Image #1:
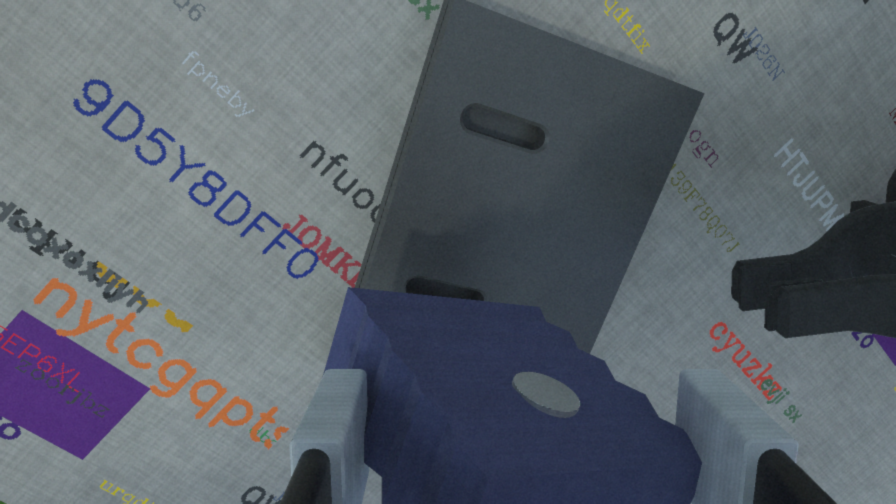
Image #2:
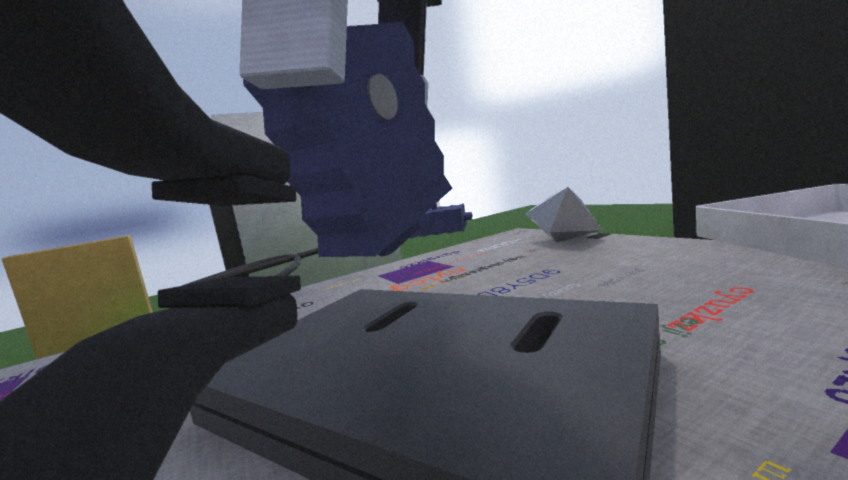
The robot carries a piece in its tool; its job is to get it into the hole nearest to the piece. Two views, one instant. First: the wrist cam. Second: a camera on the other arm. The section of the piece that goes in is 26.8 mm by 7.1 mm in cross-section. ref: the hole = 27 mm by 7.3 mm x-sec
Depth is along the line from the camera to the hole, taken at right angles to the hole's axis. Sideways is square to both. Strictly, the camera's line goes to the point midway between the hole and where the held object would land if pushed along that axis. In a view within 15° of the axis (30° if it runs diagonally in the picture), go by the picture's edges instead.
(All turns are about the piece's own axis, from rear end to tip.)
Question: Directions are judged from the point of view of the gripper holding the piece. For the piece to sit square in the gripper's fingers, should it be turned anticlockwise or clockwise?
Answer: anticlockwise
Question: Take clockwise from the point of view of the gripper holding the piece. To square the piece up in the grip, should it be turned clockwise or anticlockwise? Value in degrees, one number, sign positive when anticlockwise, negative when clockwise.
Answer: 19
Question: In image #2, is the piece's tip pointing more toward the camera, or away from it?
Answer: away
